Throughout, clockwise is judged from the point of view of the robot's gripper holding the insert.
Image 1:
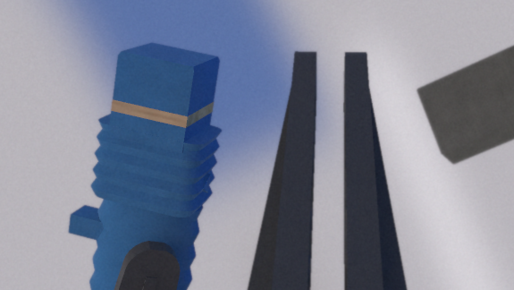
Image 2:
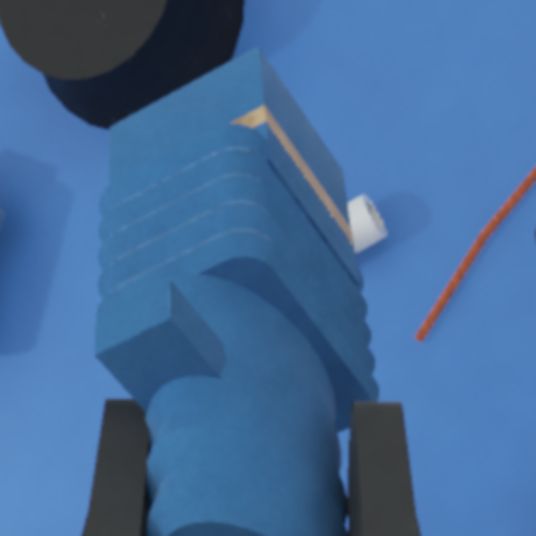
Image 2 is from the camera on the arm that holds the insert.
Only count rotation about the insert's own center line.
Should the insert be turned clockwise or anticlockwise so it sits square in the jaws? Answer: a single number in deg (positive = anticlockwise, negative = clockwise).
-30.9
